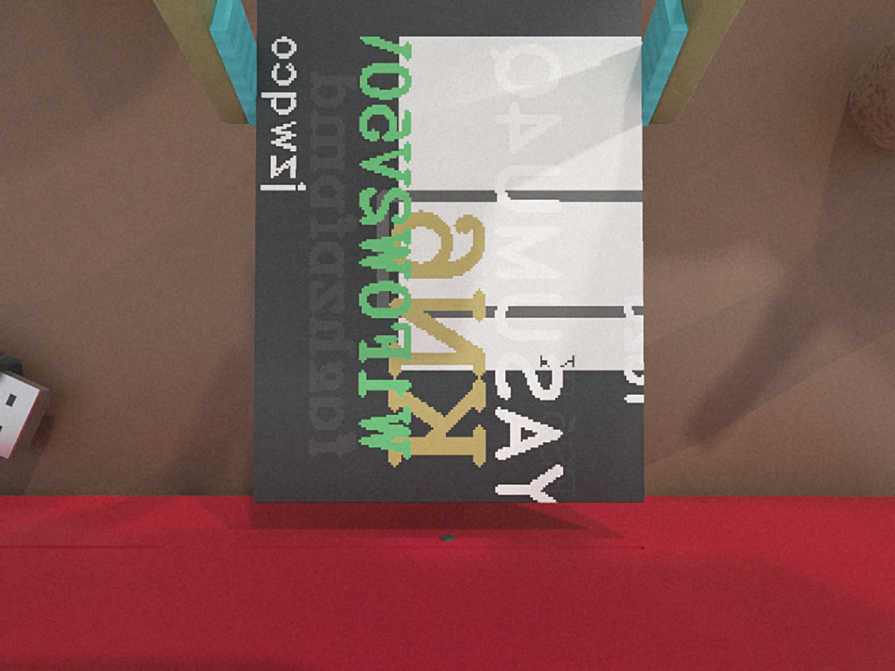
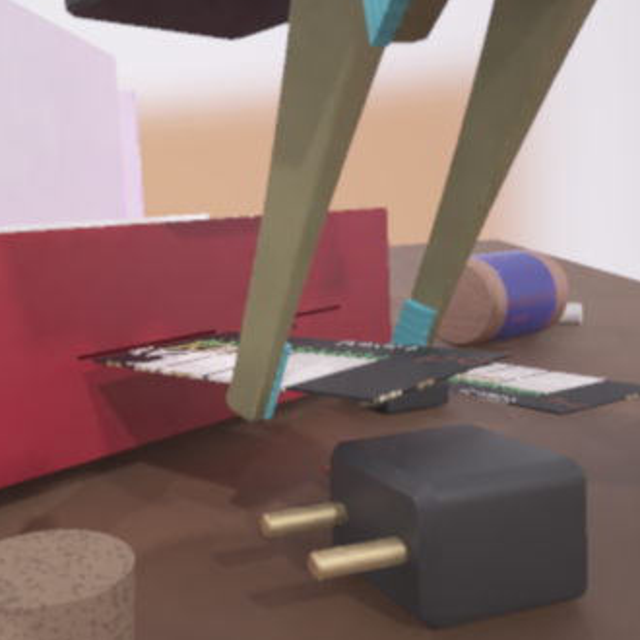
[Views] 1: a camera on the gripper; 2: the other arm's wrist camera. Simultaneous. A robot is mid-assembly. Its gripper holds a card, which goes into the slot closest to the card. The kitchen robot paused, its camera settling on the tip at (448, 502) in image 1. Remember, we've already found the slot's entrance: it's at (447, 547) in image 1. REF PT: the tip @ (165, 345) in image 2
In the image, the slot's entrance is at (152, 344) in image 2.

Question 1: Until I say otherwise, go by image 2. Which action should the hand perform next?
It's lined up and straight, so slide it straight in.
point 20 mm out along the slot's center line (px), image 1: (447, 402)
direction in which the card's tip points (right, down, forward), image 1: [0.00, 1.00, -0.02]
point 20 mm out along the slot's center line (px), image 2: (200, 349)
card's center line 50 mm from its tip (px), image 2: (306, 360)
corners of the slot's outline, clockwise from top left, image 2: (80, 355), (213, 329), (214, 334), (80, 360)
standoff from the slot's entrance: 6 mm
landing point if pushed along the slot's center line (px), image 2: (151, 344)
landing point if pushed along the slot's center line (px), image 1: (448, 547)

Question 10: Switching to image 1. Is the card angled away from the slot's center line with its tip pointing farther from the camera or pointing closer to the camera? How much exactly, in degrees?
0°

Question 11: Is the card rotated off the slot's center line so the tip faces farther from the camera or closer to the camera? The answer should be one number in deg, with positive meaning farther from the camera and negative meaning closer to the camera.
0
